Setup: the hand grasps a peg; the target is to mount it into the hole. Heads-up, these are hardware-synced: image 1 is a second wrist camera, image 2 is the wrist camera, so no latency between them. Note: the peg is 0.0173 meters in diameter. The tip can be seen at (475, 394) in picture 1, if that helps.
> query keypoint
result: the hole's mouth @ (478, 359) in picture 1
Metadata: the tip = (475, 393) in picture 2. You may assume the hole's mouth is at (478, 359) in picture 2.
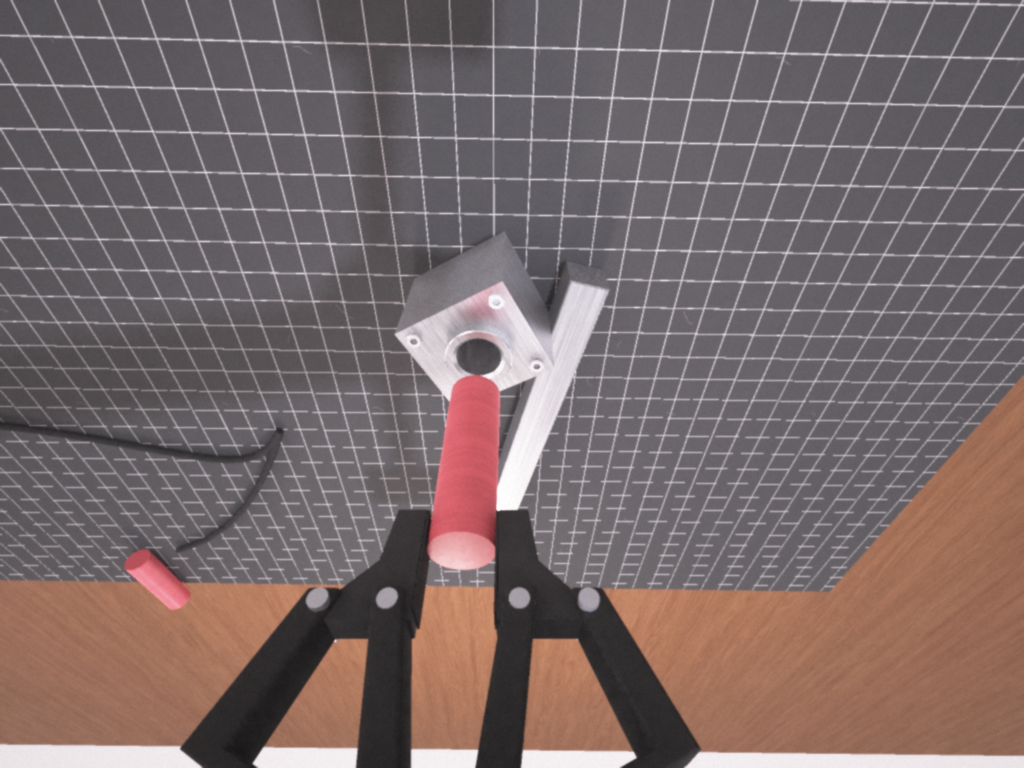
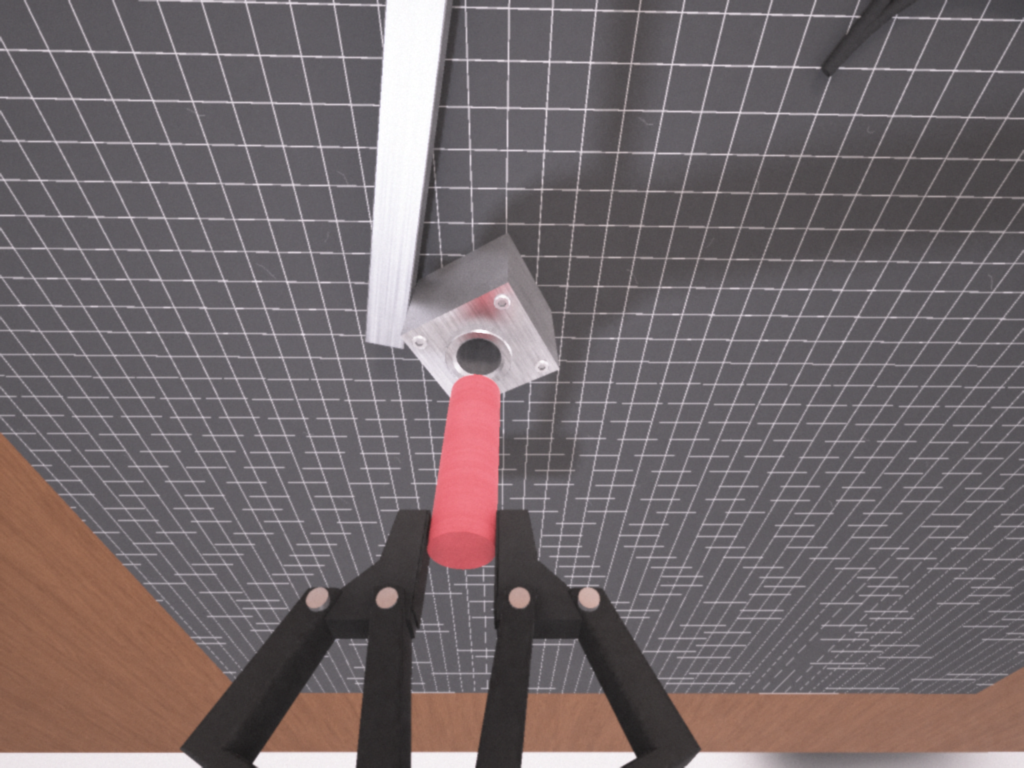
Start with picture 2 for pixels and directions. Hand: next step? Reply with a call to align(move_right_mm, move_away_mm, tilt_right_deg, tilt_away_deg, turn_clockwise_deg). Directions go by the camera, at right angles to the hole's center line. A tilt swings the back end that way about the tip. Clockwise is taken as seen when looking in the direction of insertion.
align(0.1, 0.1, 0, 0, 0)
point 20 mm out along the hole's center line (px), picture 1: (475, 392)
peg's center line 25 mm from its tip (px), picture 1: (471, 446)
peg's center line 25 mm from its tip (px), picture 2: (471, 445)
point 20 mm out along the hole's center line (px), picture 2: (476, 392)
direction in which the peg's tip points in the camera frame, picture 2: [0.00, -0.62, 0.78]
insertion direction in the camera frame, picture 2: [0.00, -0.62, 0.78]
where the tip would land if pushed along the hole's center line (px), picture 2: (478, 359)
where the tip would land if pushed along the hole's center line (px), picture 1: (478, 359)
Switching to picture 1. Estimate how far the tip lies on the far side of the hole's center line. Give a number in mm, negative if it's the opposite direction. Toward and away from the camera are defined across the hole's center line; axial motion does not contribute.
+0.1
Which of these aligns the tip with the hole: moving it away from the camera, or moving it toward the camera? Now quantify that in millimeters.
0.1 mm toward
